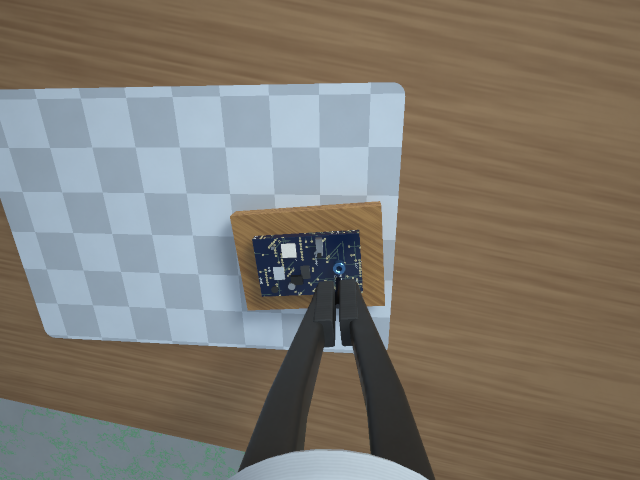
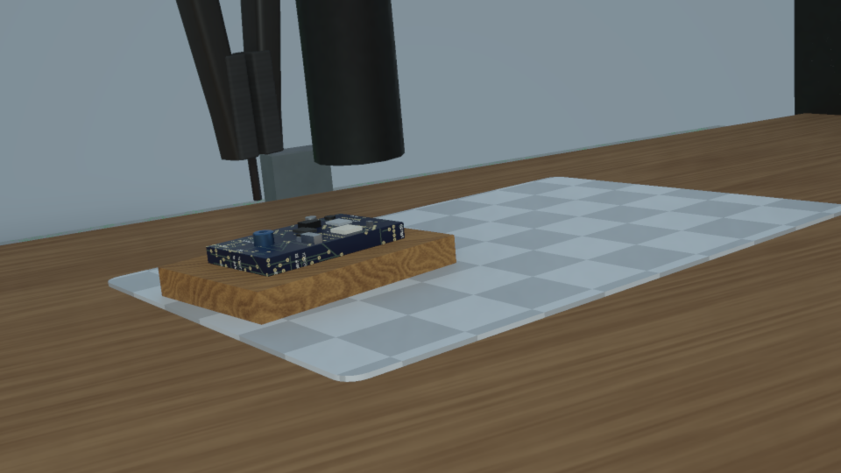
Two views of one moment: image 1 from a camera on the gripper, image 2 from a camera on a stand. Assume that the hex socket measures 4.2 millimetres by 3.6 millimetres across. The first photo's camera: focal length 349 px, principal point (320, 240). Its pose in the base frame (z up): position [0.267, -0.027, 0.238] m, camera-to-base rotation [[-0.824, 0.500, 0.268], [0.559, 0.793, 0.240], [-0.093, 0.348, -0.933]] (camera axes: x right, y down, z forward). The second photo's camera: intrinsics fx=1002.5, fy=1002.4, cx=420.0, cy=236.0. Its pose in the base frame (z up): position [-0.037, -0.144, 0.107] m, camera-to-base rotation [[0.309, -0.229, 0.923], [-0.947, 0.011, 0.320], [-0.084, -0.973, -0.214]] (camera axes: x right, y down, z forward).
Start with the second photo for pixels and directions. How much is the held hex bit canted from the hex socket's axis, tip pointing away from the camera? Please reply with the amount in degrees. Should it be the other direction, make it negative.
2
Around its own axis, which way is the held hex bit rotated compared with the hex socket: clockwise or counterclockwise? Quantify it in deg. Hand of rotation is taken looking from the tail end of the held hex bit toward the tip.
Hard to tell from this view: somewhere between 30° clockwise and 17° counterclockwise. I'd look again from closer, or from another side.
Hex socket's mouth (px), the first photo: (339, 269)
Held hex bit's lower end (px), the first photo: (338, 279)
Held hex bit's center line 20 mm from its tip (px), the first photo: (338, 294)
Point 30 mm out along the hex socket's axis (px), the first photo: (336, 290)
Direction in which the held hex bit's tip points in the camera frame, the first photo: [0.06, -0.34, 0.94]
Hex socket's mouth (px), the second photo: (262, 231)
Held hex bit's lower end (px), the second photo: (257, 200)
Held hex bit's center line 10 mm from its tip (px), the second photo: (254, 176)
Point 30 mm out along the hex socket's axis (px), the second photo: (254, 160)
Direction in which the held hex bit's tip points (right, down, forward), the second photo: [0.10, 0.96, 0.25]
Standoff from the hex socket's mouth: 13 mm
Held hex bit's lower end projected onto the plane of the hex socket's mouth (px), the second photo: (261, 231)
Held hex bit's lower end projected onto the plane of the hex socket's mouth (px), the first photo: (339, 270)
